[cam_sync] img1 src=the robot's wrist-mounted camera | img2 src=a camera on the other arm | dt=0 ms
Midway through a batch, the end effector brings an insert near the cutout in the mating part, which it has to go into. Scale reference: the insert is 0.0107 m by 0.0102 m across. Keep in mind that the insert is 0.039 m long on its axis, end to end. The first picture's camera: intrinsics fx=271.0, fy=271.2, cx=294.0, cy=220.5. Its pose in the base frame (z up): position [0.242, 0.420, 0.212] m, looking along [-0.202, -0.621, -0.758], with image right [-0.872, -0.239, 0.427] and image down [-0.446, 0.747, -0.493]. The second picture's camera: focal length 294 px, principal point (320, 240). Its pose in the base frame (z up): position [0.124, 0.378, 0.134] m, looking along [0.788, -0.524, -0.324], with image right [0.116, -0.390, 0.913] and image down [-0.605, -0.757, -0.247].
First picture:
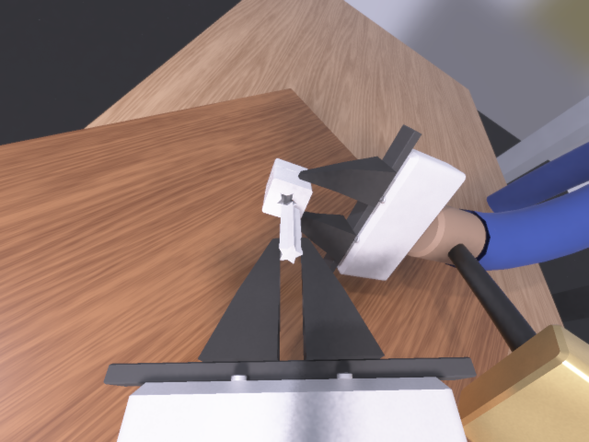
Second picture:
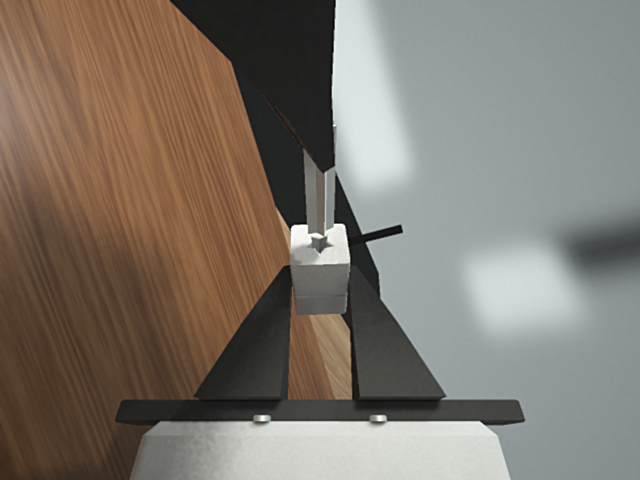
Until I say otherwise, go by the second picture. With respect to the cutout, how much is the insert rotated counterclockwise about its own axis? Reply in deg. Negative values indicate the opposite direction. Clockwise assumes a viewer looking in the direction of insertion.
+19

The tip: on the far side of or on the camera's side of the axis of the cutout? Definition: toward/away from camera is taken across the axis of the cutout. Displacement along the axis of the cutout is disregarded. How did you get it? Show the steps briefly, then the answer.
The second picture: tip at (319, 228), cutout at (319, 243)
The first picture: tip at (289, 209), cutout at (286, 201)
Let g be the gap along the axis, d the offset away from the second picture's camera, and s the offset to the right in the second picture
s ≈ 0.1 mm
In the second picture it looks 5.7 mm out along the axis: 0.73 g + 0.68 d = 5.7
In the first picture it looks 1.5 mm across the axis (right is positive): -0.94 d + 0.35 s = 1.5
Solving: g = 9.3 mm, d = -1.6 mm
Answer: Camera's side

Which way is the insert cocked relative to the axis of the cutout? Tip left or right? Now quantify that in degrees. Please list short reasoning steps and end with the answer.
Tip at (319, 228)
20 mm back along its center line: (318, 183)
If it were straight, that would be at (318, 183)
The difference has a component of 0.0 px left
At about 2.94 px/mm, that's 0.0 / 2.94 = 0.0 mm
Its tail end leans asin(0.0 / 20) = 0° that way
Answer: 0 degrees
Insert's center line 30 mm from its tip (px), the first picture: (289, 241)
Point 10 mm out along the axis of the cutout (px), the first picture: (286, 209)
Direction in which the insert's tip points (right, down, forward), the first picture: [-0.02, -0.53, 0.85]
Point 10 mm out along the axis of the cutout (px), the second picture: (318, 224)
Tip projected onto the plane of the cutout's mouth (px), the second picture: (319, 245)
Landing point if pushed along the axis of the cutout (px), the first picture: (289, 202)
